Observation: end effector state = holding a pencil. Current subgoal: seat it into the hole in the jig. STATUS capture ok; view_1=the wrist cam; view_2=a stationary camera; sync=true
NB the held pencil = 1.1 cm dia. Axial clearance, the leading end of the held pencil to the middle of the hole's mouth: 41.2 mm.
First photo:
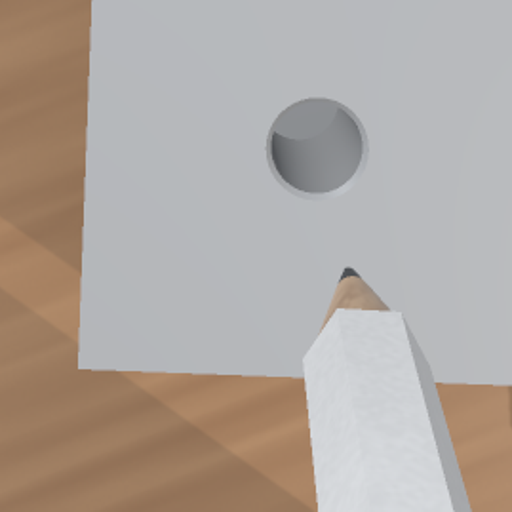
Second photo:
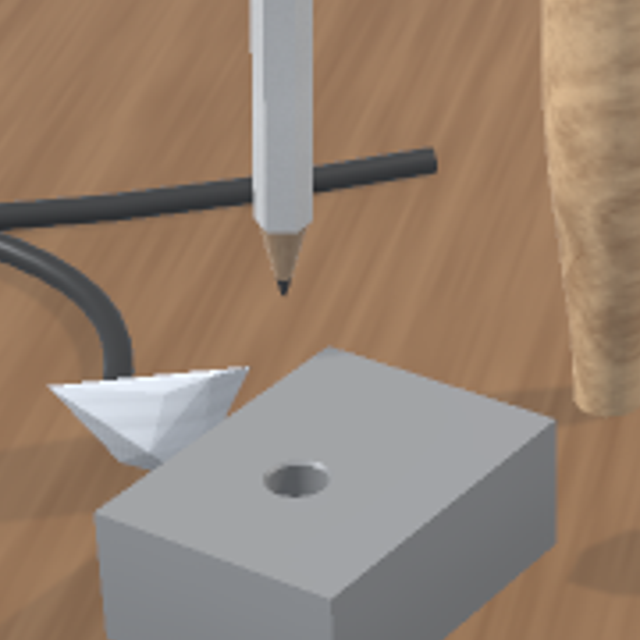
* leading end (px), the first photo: (348, 272)
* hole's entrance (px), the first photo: (317, 149)
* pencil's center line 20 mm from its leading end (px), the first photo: (370, 385)
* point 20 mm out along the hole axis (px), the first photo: (336, 198)
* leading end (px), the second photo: (283, 294)
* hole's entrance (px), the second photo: (297, 478)
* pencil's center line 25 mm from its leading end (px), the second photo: (283, 179)
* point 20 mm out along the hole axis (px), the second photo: (292, 389)
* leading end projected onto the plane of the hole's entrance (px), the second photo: (295, 482)
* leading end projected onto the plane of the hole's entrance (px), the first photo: (306, 152)
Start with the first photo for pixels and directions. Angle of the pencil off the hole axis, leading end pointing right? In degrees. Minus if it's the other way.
+4
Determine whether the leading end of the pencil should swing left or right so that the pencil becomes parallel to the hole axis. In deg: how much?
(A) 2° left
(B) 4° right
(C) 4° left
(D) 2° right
C
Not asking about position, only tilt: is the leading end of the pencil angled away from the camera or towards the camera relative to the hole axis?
towards
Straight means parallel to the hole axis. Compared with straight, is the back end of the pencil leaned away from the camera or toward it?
Away from the camera
